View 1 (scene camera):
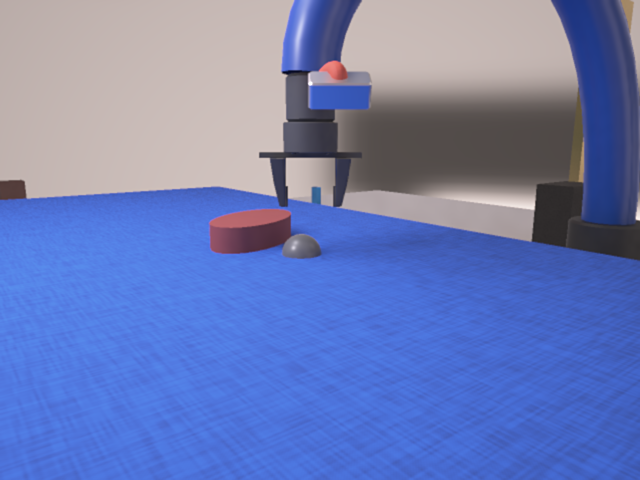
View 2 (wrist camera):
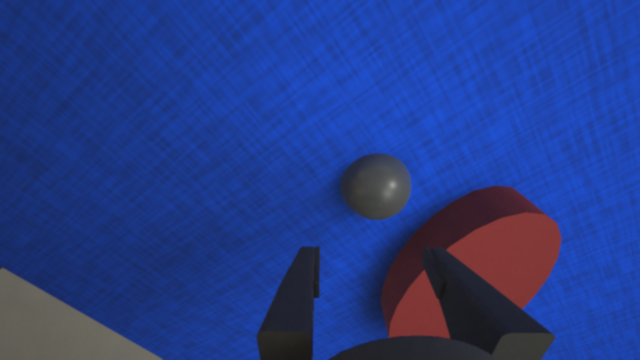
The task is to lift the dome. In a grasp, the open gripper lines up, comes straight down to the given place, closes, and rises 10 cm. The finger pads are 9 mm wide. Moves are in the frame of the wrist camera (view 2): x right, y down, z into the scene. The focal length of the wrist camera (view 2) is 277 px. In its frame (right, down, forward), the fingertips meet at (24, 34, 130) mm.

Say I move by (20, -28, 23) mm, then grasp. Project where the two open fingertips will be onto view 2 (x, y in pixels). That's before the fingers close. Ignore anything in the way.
(356, 191) and (443, 191)

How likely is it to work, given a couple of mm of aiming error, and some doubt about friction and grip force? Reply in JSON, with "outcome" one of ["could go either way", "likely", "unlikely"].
{"outcome": "unlikely"}

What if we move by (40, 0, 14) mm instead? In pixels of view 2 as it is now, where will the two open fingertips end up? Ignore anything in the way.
(396, 246) and (489, 246)

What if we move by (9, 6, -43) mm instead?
(349, 309) and (502, 310)
